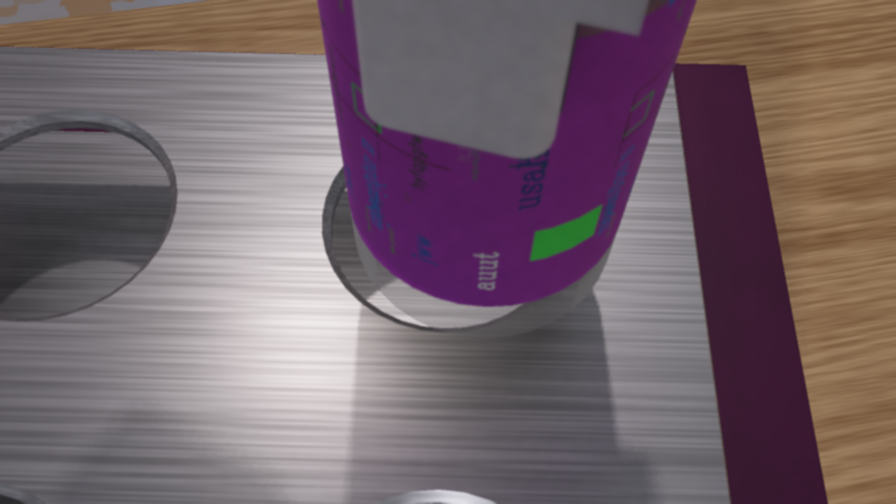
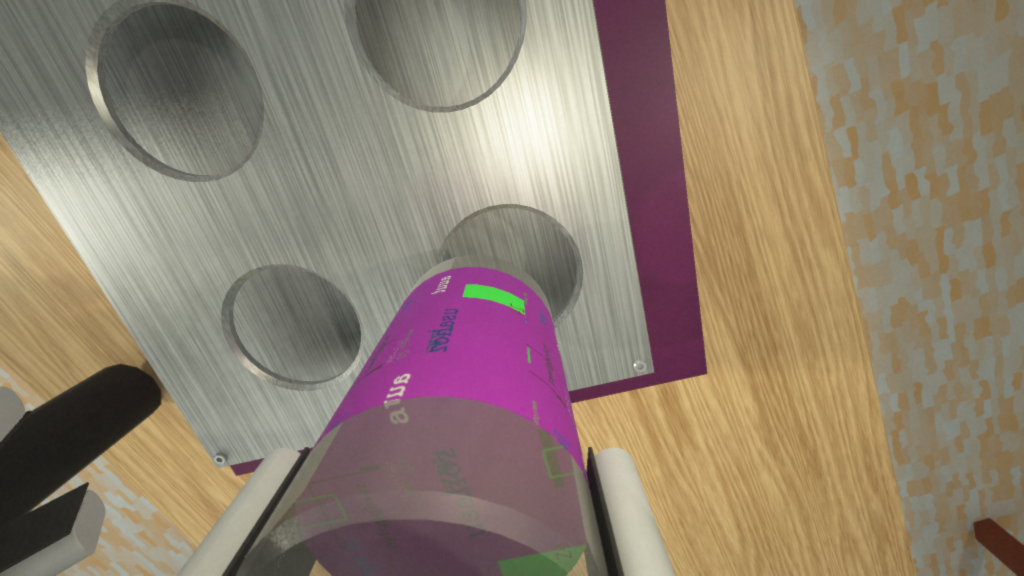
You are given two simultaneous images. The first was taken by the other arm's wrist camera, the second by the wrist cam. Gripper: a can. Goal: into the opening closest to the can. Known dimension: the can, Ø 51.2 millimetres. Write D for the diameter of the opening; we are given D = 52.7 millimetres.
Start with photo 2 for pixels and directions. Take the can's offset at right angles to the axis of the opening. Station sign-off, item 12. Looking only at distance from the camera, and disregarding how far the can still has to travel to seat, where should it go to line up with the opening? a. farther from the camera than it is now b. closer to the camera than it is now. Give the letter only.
b

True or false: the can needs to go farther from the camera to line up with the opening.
False

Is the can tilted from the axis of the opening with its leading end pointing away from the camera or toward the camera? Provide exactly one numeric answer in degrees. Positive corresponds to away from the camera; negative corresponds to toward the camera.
0

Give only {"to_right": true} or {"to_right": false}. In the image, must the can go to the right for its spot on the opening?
{"to_right": true}

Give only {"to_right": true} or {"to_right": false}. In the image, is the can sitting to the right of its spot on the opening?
{"to_right": false}

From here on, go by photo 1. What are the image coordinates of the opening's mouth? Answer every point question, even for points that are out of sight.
(446, 218)

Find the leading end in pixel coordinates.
(482, 225)

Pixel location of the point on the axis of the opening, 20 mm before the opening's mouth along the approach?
(447, 167)

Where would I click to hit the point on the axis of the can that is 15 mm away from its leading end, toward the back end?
(486, 182)

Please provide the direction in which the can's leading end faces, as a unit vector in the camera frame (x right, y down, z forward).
[-0.01, 0.50, 0.87]

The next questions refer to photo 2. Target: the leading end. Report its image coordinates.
(478, 323)

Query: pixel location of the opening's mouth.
(509, 278)

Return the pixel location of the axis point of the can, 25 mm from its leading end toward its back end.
(472, 360)

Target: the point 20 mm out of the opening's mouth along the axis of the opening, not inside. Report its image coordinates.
(508, 297)

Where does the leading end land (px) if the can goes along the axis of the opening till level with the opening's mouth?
(481, 303)

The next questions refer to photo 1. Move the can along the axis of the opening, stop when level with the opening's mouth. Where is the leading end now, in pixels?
(478, 269)

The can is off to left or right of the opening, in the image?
Right

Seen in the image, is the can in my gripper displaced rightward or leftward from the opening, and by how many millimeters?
Rightward, 7.6 mm

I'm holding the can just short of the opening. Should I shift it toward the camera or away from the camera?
I should shift it away from the camera.

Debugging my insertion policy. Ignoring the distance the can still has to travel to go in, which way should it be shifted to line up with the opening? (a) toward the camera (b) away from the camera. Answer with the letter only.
b
